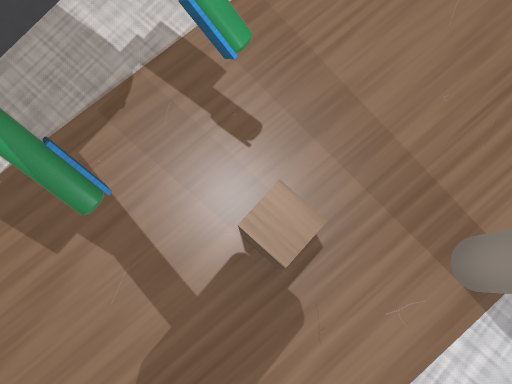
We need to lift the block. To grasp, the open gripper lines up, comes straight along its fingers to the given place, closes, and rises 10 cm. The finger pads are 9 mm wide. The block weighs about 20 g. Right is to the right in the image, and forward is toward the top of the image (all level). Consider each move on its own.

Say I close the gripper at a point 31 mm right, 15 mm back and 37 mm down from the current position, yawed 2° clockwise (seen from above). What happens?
The fingers miss it, and close on air.

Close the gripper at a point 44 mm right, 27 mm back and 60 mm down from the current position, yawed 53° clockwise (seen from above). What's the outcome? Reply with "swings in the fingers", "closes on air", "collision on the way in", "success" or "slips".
slips

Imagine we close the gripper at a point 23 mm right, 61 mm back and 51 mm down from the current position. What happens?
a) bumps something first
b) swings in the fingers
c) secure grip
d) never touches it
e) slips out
a

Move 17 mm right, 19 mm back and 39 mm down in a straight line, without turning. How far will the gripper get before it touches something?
All the way

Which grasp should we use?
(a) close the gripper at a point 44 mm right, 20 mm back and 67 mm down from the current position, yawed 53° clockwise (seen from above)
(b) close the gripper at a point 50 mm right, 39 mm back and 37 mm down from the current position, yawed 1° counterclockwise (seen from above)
(b)

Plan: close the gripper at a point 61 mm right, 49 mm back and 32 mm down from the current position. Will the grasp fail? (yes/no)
yes
